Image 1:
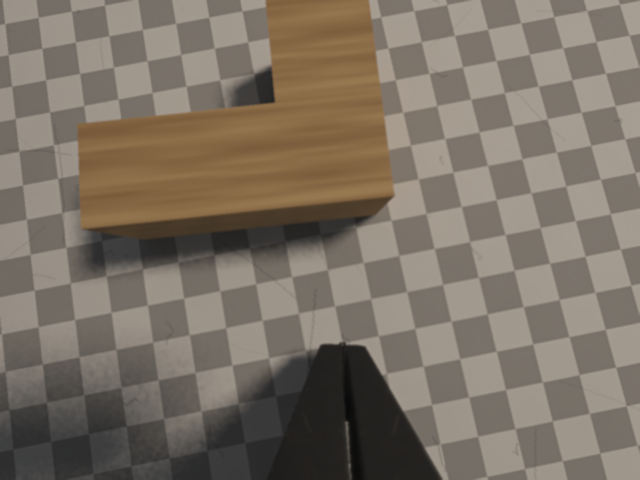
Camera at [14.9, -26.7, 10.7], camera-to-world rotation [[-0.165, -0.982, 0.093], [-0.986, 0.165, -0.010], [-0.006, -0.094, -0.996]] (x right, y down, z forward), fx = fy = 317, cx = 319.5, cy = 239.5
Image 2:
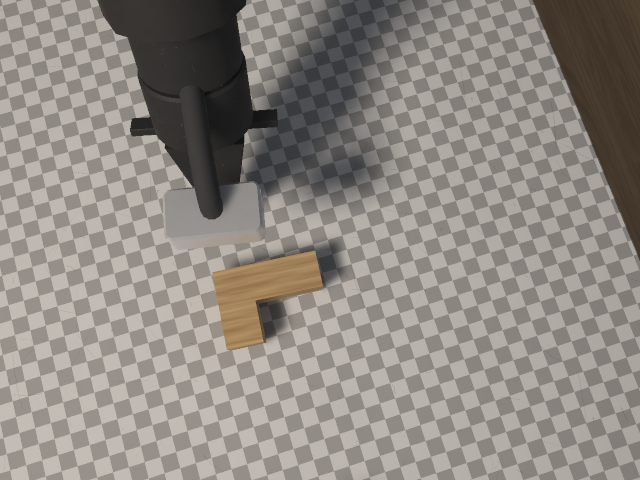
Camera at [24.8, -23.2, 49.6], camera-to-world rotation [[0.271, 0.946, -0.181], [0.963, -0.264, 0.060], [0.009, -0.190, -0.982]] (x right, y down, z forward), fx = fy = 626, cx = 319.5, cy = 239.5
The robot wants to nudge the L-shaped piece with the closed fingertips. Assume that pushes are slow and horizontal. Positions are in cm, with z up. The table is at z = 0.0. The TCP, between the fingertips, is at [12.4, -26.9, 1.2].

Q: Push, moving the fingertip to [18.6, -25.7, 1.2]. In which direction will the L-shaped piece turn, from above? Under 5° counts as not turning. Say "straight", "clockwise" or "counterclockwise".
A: straight
